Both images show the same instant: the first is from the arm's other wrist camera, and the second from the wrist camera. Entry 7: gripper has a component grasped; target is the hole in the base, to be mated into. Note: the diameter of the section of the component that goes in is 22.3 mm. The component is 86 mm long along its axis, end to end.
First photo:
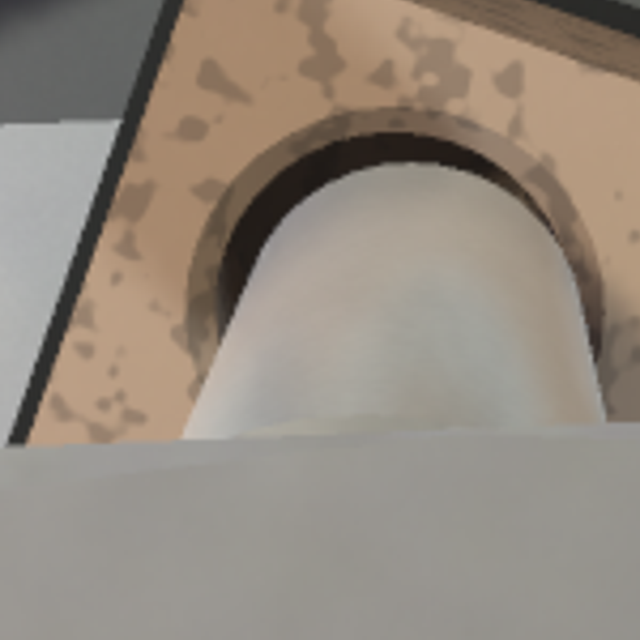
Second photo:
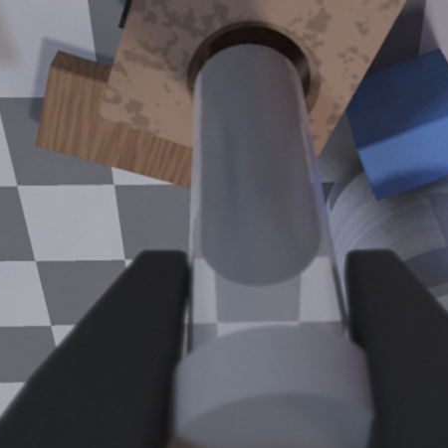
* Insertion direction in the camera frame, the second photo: [0.00, -0.65, 0.76]
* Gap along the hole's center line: 3.5 mm
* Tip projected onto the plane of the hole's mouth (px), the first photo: (409, 314)
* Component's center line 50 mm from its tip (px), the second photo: (261, 254)
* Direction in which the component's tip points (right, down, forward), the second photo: [-0.06, -0.66, 0.75]
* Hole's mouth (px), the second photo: (253, 84)
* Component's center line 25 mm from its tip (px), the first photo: (402, 418)
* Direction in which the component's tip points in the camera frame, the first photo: [0.17, -0.17, 0.97]

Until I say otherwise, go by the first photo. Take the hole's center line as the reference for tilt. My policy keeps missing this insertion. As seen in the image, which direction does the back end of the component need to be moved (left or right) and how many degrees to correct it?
Right, 3 degrees
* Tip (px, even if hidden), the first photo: (411, 325)
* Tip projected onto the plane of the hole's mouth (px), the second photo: (248, 83)
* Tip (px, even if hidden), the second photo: (248, 91)

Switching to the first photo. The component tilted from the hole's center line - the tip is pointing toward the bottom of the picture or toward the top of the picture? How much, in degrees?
0 degrees
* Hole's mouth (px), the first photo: (392, 312)
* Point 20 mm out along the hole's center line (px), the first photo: (403, 383)

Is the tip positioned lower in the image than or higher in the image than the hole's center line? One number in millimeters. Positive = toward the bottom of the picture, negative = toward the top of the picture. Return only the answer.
+0.1

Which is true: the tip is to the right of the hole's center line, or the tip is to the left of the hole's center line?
Right

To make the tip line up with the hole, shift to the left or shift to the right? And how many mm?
Left, 1.1 mm
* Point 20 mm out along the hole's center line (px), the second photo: (252, 135)

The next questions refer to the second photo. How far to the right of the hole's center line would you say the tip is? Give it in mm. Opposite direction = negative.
-1.1

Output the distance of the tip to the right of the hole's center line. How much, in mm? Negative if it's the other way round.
-1.1
